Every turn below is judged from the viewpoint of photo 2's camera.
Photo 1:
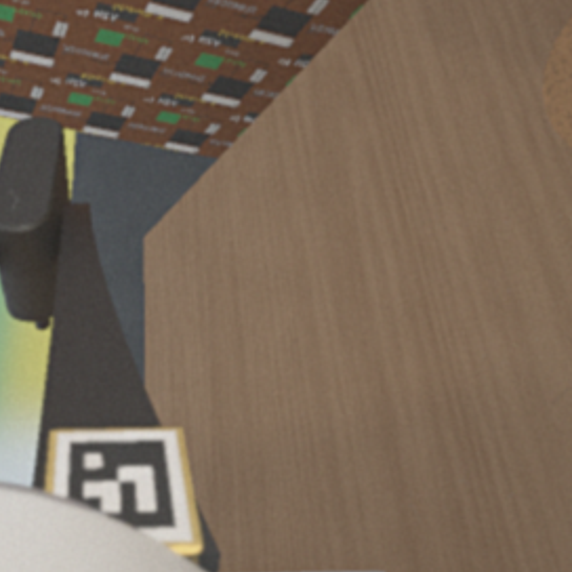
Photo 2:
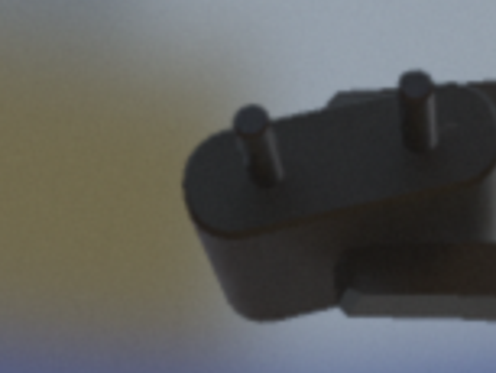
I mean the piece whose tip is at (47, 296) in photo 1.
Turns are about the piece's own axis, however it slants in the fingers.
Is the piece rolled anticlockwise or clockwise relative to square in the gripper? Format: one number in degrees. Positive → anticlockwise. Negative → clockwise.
4
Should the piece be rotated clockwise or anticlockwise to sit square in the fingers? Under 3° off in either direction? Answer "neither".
clockwise
